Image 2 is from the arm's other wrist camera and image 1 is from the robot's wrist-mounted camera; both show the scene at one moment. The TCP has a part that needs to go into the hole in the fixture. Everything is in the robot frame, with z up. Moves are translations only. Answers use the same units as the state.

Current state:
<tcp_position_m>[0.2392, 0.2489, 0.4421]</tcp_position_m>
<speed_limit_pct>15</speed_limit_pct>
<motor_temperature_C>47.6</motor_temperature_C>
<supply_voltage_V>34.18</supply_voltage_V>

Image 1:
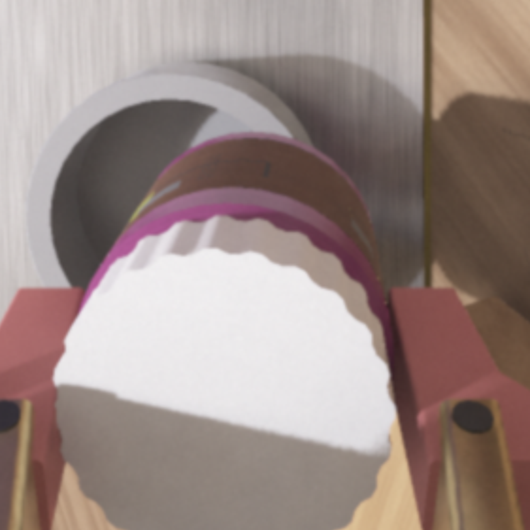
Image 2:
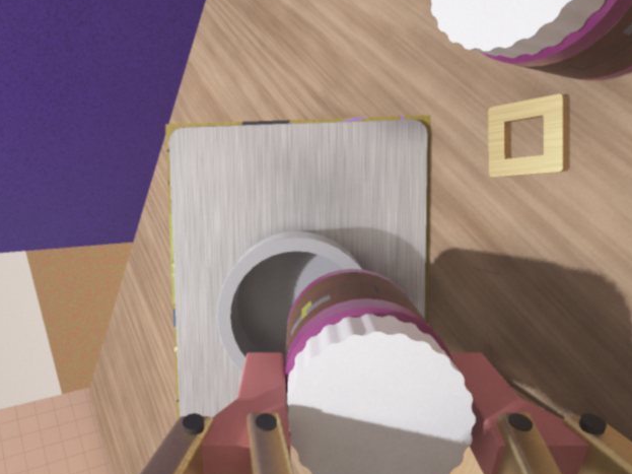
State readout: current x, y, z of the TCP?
[0.2392, 0.2489, 0.4421]
